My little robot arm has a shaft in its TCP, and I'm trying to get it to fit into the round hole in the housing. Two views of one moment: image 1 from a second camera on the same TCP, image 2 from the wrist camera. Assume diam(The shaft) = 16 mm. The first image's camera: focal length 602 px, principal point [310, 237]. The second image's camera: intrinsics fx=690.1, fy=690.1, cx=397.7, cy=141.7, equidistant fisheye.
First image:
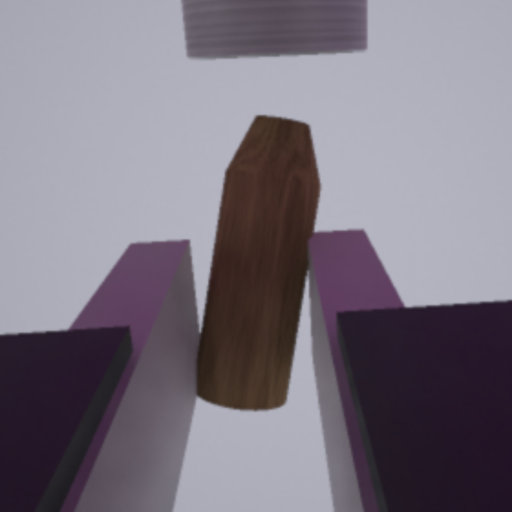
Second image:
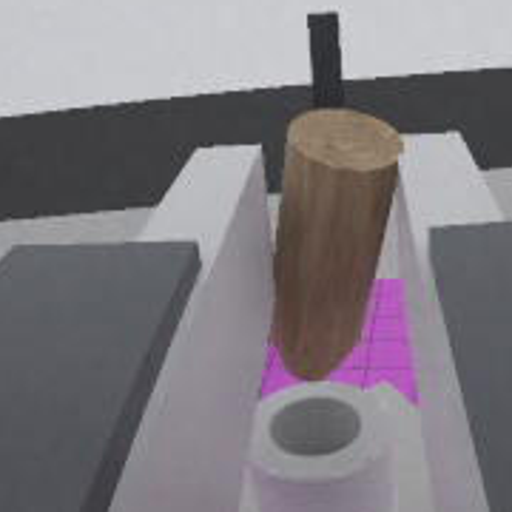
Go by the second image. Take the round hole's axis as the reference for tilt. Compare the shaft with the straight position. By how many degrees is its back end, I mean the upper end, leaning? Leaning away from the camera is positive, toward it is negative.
-15°
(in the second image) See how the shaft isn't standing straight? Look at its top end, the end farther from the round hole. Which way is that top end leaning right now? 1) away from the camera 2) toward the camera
2
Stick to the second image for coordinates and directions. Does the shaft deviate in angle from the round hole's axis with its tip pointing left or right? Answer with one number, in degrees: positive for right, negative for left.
-11
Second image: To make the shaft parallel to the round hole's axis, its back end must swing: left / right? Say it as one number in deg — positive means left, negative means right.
11
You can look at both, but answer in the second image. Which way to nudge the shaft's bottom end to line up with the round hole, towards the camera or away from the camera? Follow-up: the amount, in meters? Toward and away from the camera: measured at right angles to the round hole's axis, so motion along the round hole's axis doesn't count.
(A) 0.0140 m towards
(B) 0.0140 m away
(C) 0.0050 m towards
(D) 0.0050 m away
C
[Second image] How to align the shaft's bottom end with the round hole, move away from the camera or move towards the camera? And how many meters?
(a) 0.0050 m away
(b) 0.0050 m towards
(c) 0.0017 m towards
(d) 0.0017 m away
b
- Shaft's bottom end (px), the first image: [282, 121]
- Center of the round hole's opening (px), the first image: [277, 55]
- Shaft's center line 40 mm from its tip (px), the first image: [245, 358]
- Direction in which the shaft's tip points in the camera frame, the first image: [0.16, -0.99, -0.06]
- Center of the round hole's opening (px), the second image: [315, 425]
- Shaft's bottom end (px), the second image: [308, 362]
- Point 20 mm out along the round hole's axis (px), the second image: [302, 332]
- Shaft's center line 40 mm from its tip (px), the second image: [340, 174]
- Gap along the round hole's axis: 0.0104 m
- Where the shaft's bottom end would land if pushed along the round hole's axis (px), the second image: [314, 407]
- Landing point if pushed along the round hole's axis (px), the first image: [278, 55]
